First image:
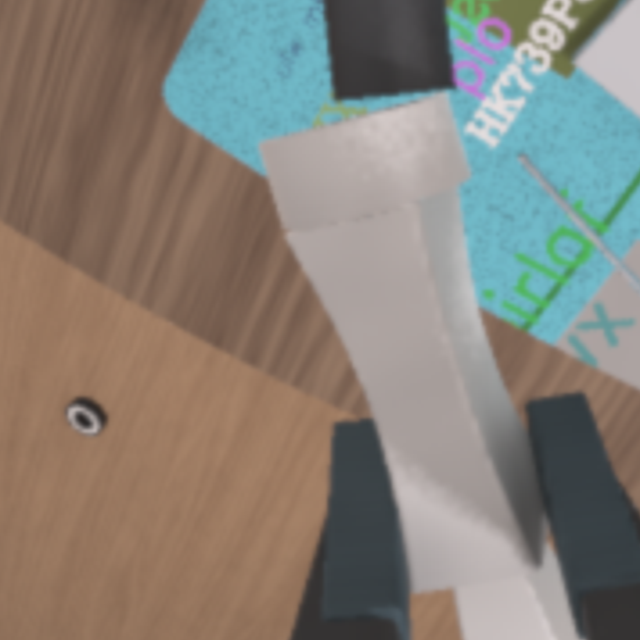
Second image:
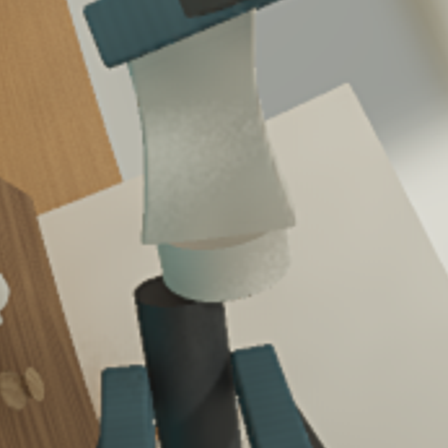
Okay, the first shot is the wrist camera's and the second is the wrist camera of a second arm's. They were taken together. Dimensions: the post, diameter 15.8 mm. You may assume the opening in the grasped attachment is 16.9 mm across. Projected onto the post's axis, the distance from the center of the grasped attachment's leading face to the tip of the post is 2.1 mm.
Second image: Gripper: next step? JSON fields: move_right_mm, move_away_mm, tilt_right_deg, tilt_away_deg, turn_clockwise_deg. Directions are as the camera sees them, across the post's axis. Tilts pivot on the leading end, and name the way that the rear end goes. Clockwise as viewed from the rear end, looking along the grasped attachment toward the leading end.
{"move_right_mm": -9.3, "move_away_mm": -2.5, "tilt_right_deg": 2, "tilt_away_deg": 9, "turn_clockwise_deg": 0}
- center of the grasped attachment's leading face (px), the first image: (352, 117)
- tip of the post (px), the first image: (394, 95)
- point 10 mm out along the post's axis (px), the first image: (404, 171)
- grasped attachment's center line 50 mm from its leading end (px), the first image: (472, 489)
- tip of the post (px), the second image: (177, 288)
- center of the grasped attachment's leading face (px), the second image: (227, 266)
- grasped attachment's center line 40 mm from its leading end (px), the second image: (193, 57)
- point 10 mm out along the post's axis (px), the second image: (170, 237)
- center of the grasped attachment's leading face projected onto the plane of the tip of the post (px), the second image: (228, 276)
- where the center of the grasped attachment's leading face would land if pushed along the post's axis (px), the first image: (350, 100)
